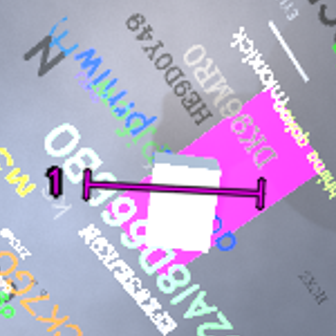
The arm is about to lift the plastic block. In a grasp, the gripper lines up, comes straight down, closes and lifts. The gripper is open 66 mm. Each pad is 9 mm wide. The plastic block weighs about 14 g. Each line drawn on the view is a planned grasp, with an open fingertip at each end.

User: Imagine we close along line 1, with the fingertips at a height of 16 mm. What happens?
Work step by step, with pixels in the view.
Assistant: Open fingertips: (87, 184) and (260, 193)
Way in: clear.
The fingers overlap it by 4 mm from their tips.
Width at the pads: 24 mm
Once gripped, the pads press on it head-on.
Weight: about 14 g
Center of mass: (181, 201), 6 mm horizontally from the middle of where it's gripped
The pads can hold that.
Answer: It's held firmly, and lifts cleanly.
